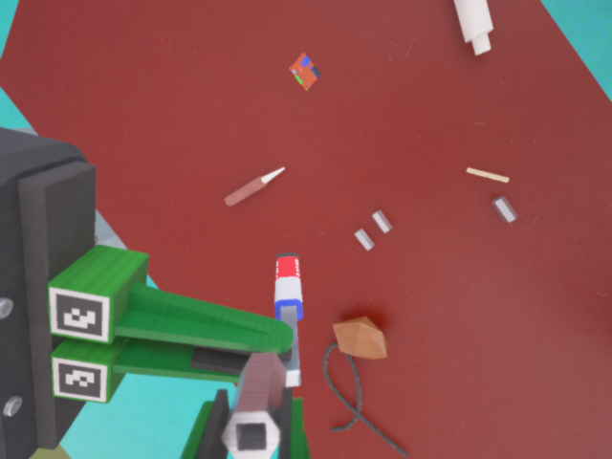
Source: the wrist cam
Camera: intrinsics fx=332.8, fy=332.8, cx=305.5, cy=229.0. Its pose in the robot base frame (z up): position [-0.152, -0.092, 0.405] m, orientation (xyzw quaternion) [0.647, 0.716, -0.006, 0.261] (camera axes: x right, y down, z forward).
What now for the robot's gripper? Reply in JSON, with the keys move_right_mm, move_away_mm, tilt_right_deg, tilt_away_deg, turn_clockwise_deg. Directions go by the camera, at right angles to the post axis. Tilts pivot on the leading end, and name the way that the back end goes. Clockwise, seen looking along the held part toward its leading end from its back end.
{"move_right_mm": 8.0, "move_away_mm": 6.1, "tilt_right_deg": 3, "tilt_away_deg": 16, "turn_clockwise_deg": -1}

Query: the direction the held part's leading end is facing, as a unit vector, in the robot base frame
[0.25, -0.38, -0.89]

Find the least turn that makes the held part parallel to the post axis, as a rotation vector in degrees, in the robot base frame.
[-3, 14, -7]

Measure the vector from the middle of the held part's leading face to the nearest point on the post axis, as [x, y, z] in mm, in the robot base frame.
[6.2, 7.0, -3.6]

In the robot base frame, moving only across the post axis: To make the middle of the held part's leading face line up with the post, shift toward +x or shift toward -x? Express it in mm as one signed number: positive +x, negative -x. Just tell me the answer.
+6.2

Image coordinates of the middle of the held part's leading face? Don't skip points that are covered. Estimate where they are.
(264, 371)

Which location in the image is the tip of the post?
(290, 380)

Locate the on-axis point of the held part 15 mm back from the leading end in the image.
(258, 403)

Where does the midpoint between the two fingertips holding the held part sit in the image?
(256, 410)

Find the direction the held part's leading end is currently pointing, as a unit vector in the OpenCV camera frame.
[-0.02, -0.12, 0.99]

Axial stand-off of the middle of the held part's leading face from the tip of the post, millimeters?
1.9 mm

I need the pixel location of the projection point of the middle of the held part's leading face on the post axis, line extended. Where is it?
(290, 385)

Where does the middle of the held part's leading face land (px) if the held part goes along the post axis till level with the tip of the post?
(264, 366)

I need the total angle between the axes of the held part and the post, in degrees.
16.0
